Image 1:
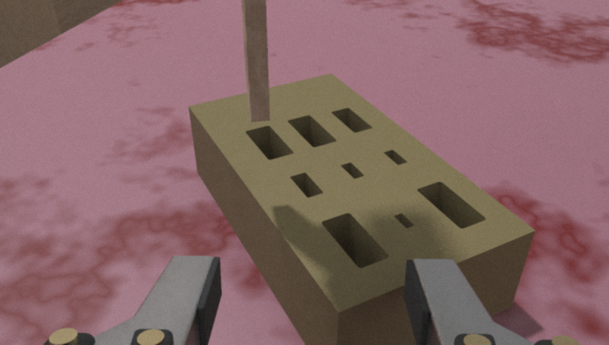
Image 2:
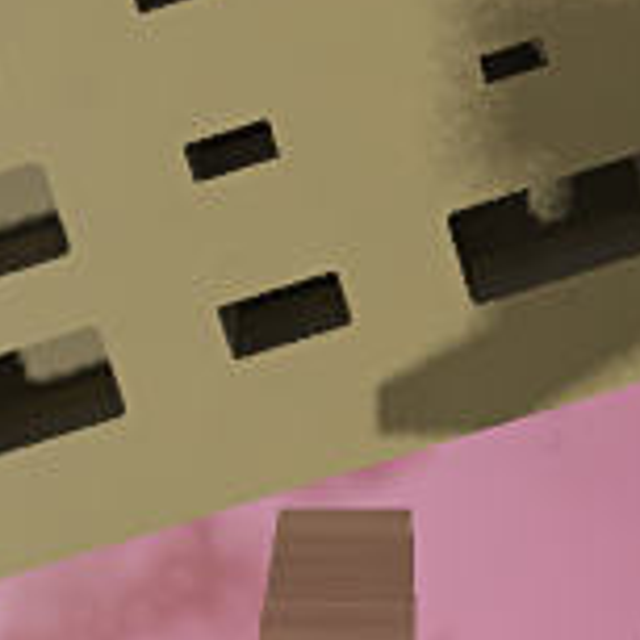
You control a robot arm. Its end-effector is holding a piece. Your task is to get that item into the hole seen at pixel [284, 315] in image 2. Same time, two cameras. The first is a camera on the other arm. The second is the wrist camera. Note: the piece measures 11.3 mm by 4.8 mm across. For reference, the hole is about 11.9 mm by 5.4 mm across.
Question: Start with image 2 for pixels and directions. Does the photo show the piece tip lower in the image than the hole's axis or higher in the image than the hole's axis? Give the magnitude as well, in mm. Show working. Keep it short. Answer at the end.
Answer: Tip at (345, 534), hole at (284, 315)
Gap along the axis ≈ 29.0 mm
Pushed straight in, it lands at (342, 456)
Its miss has a component of 141.0 px down in the image
Scale that way ≈ 10.4 px/mm
Offset = 141.0 / 10.4 = 13.6 mm
So: lower, 13.6 mm
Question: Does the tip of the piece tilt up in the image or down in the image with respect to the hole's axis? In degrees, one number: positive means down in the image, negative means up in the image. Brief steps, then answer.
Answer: Tip at (345, 534)
20 mm back along its center line: (341, 598)
If it were straight, that would be at (348, 600)
The difference has a component of 2.4 px up in the image
At about 12.39 px/mm, that's 2.4 / 12.39 = 0.2 mm
Its rear end leans asin(0.2 / 20) = 1° that way, so its tip points down in the image
So: +1
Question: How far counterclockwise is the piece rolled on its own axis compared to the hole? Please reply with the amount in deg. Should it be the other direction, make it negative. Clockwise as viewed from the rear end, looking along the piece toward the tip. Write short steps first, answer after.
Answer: Across its tip, its midline runs from (279, 534) to (412, 535)
Matched to the hole, that would run from (282, 553) to (409, 515)
So it's rolled about 18° clockwise
So: -18
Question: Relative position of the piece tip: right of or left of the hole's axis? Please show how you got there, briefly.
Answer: Tip at (345, 534), hole at (284, 315)
Gap along the axis ≈ 29.0 mm
Pushed straight in, it lands at (342, 456)
Its miss has a component of 57.2 px right
Scale that way ≈ 10.6 px/mm
Offset = 57.2 / 10.6 = 5.4 mm
So: right
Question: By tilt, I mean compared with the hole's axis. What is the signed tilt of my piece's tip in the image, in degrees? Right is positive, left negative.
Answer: 2°
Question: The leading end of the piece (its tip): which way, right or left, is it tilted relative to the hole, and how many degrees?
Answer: Right, 2°
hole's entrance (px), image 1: (306, 184)
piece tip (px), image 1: (258, 111)
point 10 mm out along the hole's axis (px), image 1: (306, 156)
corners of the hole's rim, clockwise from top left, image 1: (289, 176), (305, 172), (323, 192), (307, 198)
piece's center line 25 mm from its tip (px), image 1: (253, 15)
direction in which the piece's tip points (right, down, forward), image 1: [0.00, 0.83, 0.55]
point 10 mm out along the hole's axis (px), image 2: (283, 335)
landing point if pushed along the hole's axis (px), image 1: (263, 200)
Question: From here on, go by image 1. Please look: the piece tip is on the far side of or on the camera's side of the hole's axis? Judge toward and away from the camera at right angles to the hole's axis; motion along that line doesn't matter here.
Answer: camera's side
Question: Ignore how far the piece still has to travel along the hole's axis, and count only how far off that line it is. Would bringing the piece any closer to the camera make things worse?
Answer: Yes
